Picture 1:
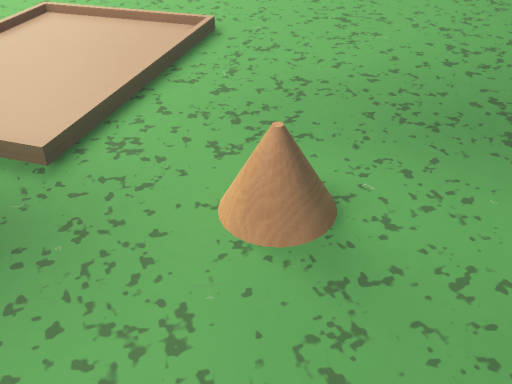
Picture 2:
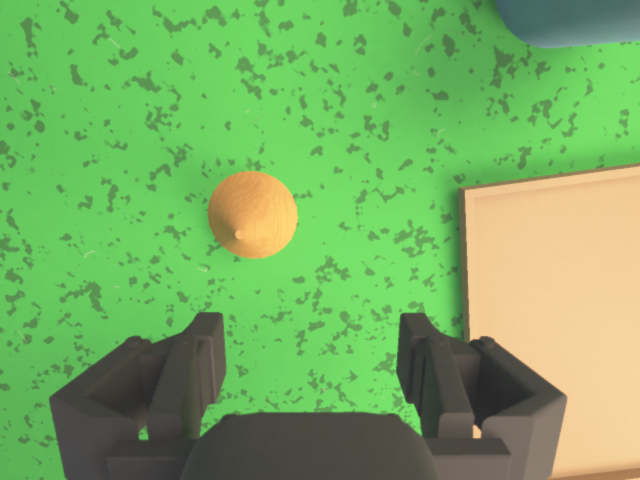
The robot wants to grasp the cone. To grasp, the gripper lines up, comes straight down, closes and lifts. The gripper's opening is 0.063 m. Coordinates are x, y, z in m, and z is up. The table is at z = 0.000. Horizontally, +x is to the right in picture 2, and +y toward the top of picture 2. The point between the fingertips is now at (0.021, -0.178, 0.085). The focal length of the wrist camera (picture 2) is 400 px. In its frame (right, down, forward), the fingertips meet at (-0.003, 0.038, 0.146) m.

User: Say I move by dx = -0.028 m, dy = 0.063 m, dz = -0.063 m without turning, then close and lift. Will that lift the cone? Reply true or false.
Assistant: false

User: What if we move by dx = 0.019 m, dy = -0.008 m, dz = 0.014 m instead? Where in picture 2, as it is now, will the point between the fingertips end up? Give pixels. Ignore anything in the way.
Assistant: (366, 386)

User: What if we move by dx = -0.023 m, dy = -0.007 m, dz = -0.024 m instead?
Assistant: (259, 328)

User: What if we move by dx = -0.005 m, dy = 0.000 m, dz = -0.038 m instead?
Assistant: (301, 300)
